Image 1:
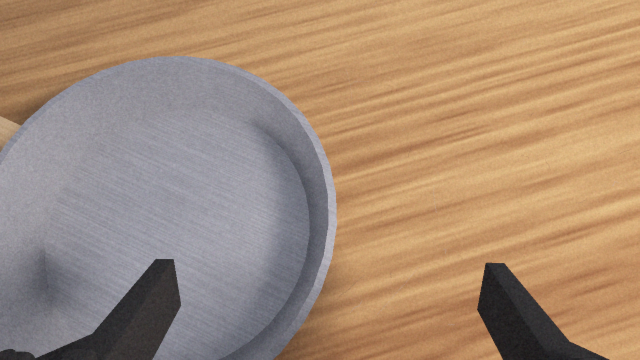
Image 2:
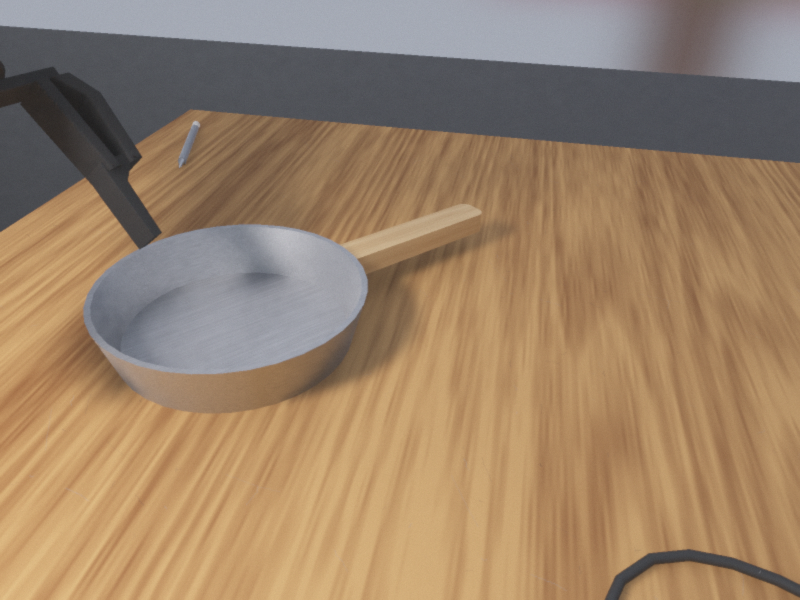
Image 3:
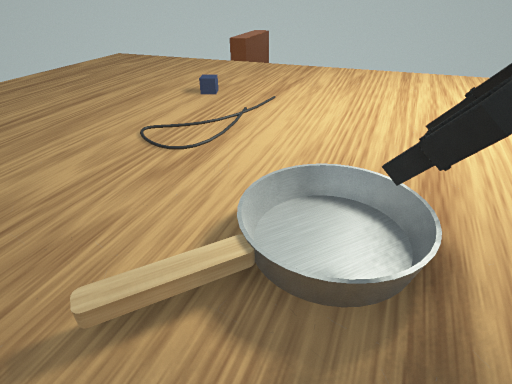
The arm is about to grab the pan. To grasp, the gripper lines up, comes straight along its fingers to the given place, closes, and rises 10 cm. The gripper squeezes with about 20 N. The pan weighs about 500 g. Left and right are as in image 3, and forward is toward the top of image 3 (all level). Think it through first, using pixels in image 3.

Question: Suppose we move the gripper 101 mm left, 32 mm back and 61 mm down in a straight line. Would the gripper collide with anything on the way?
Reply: Path of the gripper's tip: (413, 151) to (297, 232)
Height above the table: 66 mm to 5 mm
After 63 mm, a finger hits the pan at (378, 173).
Answer: Yes
